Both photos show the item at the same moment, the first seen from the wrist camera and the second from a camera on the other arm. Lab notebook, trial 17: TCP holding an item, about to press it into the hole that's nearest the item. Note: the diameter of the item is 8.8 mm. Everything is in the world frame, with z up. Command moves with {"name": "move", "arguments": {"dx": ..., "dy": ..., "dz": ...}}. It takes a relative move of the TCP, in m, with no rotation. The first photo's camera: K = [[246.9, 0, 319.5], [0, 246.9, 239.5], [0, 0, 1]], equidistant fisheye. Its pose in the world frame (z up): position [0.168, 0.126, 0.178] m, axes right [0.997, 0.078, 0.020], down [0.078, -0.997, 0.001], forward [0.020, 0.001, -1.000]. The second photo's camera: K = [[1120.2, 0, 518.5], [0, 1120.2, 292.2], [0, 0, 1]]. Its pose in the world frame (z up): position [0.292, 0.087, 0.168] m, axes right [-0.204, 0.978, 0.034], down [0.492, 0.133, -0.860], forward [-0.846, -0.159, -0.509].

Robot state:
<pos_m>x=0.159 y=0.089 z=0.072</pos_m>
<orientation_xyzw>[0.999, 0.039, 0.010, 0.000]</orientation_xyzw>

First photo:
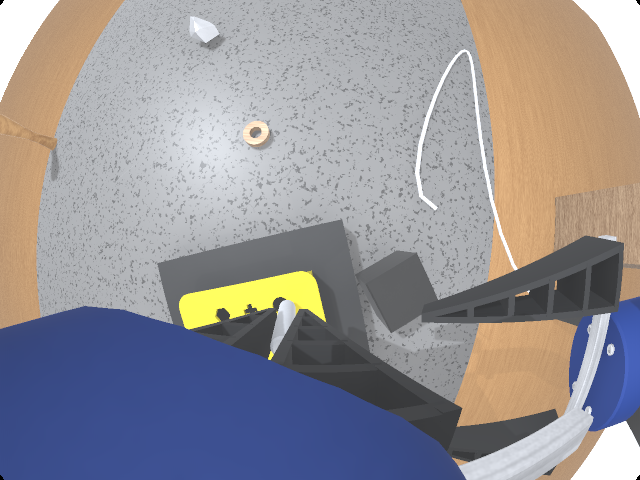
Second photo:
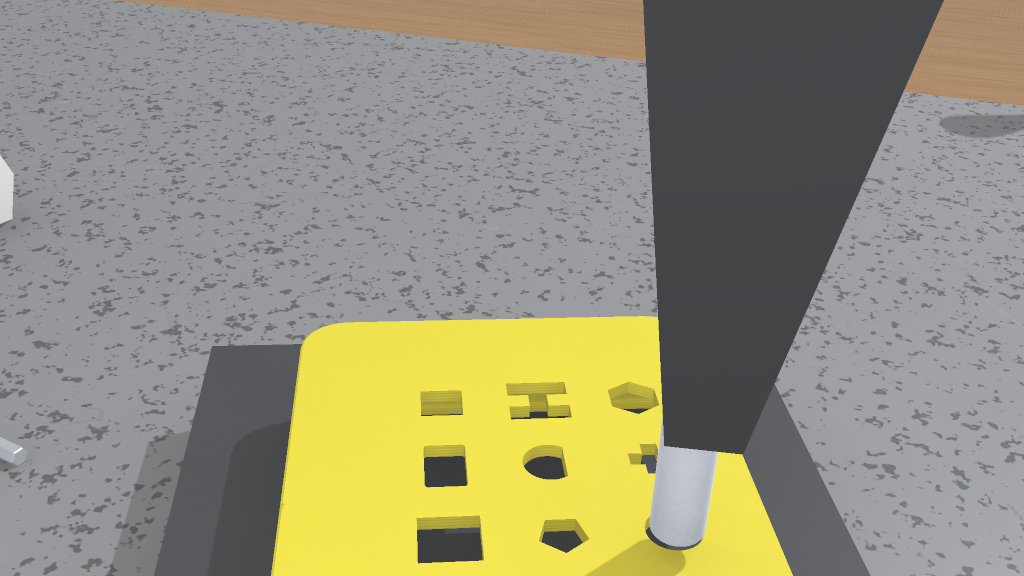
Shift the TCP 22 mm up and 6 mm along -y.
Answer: {"name": "move", "arguments": {"dx": 0.000, "dy": -0.006, "dz": 0.022}}
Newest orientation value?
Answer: [0.999, 0.039, 0.010, 0.000]
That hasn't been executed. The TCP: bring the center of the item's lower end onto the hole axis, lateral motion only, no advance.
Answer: {"name": "move", "arguments": {"dx": -0.004, "dy": 0.000, "dz": 0.000}}
